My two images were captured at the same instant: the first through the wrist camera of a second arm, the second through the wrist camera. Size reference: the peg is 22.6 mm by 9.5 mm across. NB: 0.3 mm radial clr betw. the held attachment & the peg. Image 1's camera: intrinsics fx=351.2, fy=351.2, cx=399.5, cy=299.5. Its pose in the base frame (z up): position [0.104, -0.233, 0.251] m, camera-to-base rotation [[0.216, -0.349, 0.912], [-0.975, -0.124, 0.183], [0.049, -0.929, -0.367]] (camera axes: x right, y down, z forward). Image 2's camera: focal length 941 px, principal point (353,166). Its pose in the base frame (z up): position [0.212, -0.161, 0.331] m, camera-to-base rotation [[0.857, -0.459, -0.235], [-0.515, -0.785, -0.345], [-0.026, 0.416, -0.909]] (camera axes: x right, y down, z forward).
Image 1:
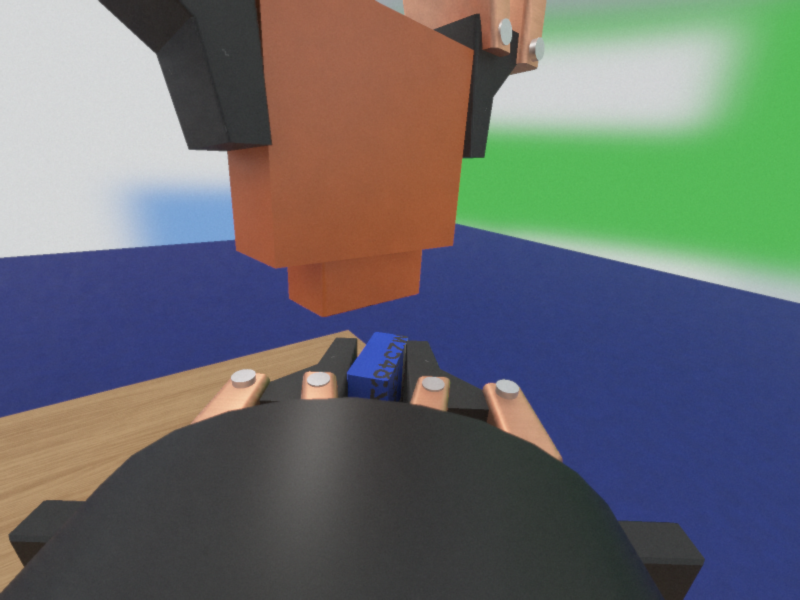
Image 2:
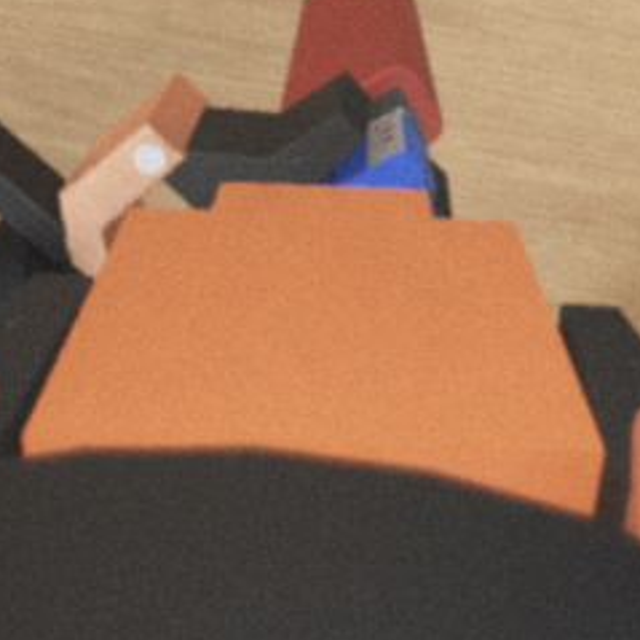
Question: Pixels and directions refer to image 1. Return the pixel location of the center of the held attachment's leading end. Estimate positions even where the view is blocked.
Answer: (357,296)
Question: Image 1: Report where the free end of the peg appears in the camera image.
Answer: (380,353)
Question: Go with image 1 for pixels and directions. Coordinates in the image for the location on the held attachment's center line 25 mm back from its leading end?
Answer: (359,180)
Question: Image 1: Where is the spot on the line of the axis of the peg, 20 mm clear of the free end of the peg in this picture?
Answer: (383,274)
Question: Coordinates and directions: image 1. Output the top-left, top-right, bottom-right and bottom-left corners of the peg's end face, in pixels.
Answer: (375,331), (408,336), (388,381), (345,374)
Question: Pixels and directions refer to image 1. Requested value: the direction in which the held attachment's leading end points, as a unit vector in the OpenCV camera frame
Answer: [-0.06, 0.95, 0.32]
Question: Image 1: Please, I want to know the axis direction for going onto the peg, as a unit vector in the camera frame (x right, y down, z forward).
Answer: [-0.05, 0.94, 0.34]
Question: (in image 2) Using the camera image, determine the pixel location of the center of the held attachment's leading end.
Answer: (322,233)
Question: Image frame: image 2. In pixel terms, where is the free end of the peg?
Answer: (356,209)
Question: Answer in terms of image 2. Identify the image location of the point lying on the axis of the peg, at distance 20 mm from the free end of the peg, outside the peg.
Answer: (356,278)
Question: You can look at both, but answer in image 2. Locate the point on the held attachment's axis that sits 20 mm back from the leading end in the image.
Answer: (320,314)
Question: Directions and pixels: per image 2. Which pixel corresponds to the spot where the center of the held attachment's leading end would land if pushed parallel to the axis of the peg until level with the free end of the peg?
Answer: (326,186)
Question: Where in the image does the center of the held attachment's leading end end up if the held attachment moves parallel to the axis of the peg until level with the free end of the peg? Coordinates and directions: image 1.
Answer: (356,353)
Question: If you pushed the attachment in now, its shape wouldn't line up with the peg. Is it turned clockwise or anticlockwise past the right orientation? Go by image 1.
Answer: It's turned clockwise past it.
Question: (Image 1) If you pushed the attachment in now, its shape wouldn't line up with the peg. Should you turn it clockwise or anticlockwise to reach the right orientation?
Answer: Turn it anticlockwise.
